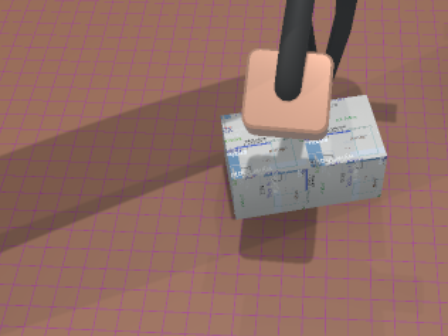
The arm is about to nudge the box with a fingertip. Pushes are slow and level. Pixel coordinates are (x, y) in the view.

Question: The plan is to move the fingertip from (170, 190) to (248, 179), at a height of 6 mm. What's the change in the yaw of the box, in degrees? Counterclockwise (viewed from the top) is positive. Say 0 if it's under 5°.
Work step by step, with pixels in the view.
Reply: In the view, it goes mostly right.
The center of mass is at (301, 156). Projected to the push's height, it's at (301, 171).
The push's line passes through the center of mass.
Pushing right, through the center of mass, slides it with almost no turn.
Answer: 0
